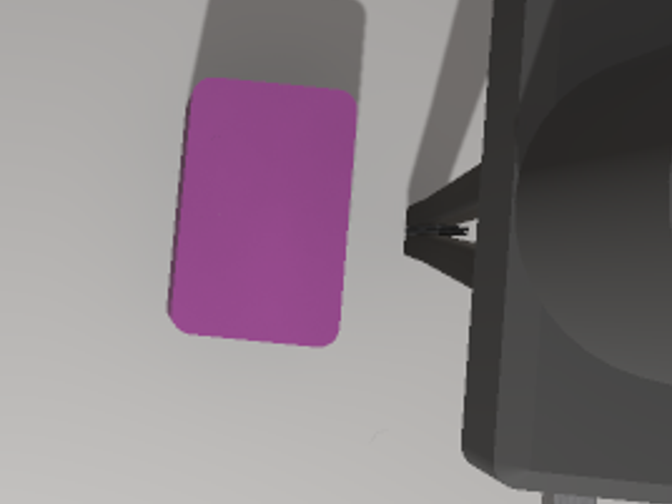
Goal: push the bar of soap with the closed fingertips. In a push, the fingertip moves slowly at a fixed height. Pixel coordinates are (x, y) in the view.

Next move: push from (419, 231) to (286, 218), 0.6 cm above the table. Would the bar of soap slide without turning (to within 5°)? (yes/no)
yes
